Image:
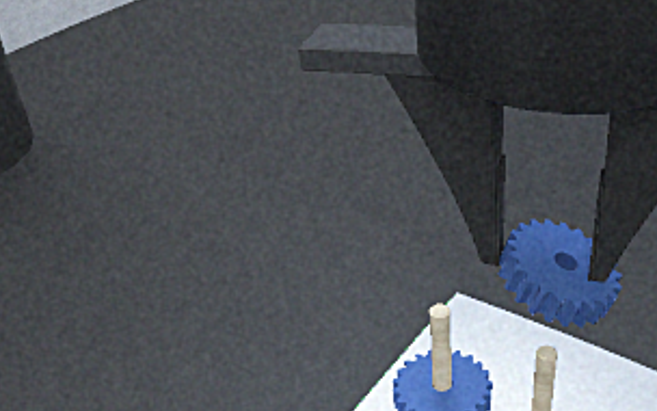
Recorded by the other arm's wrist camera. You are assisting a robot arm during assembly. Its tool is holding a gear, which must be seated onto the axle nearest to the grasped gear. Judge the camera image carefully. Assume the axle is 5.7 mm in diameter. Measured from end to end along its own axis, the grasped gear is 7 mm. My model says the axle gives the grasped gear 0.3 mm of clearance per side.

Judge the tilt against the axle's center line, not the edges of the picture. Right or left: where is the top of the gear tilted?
right
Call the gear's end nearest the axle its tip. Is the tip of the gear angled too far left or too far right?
Too far left
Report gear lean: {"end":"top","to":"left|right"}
{"end":"top","to":"right"}
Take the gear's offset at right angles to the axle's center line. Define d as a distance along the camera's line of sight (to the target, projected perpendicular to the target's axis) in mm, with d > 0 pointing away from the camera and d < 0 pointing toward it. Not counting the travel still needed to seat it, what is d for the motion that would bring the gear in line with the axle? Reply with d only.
-3.2
